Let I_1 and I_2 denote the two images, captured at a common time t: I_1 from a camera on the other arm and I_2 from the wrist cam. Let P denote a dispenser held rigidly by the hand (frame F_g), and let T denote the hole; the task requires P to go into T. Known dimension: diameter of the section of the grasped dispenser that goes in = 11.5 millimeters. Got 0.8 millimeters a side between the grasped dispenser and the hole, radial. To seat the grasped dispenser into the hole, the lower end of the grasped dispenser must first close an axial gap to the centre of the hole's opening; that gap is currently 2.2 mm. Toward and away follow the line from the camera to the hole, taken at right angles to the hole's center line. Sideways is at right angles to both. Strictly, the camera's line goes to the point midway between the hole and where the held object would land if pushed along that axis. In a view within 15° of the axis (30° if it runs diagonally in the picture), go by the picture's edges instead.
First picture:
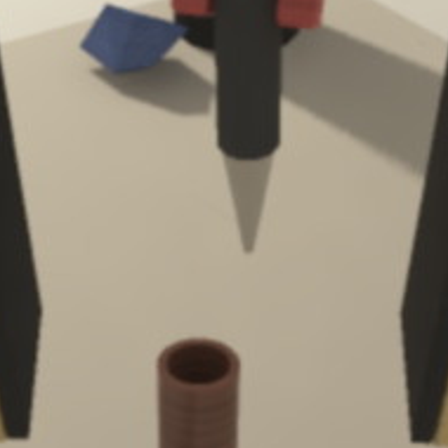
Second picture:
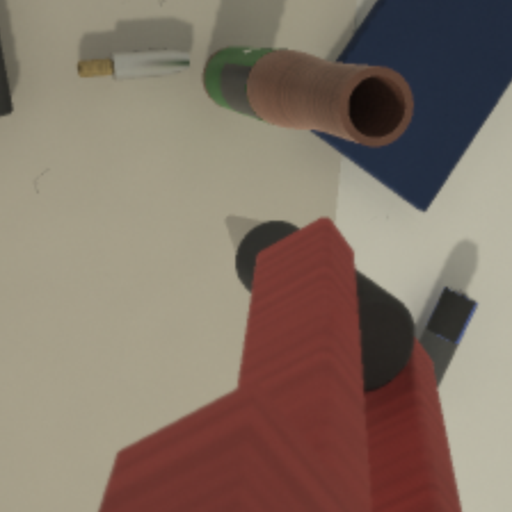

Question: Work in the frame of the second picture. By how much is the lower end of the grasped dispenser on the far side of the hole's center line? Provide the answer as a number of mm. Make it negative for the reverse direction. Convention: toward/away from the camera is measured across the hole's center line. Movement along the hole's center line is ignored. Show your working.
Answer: The second picture: tip at [230, 220], hole at [377, 106]
The first picture: tip at [248, 250], hole at [198, 363]
Let g be the gap along the axis, d the offset away from the second picture's camera, and s the offset downward in the second picture
s ≈ 33.2 mm
In the second picture it looks -23.6 mm out along the axis: 0.42 g + 0.88 d - 0.21 s = -23.6
In the first picture it looks 25.1 mm out along the axis: 0.78 g - 0.16 d + 0.61 s = 25.1
Solving: g = 2.1 mm, d = -19.9 mm
=> -19.9

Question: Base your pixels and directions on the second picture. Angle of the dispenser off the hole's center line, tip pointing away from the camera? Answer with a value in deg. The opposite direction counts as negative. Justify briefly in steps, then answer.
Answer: If it were straight, the dispenser would be seen about 19° from end-on
It's seen about 21° from end-on
Its tail end leans 21 - 19 = 2° further from the camera, so its tip points nearer to the camera
=> -2
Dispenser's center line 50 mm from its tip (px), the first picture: [248, 37]
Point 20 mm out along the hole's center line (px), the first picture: [199, 282]
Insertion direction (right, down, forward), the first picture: [-0.02, 0.75, 0.66]
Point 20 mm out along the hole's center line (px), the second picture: [421, 115]
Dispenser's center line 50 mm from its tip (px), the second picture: [325, 305]
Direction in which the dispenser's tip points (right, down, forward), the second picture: [-0.36, -0.16, 0.92]
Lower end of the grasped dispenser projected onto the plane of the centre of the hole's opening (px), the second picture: [227, 218]
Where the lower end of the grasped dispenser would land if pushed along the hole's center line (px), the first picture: [248, 258]

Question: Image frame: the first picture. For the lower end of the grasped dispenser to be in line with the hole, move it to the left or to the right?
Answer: Left

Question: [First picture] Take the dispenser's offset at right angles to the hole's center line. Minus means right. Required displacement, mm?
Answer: 9.9 mm
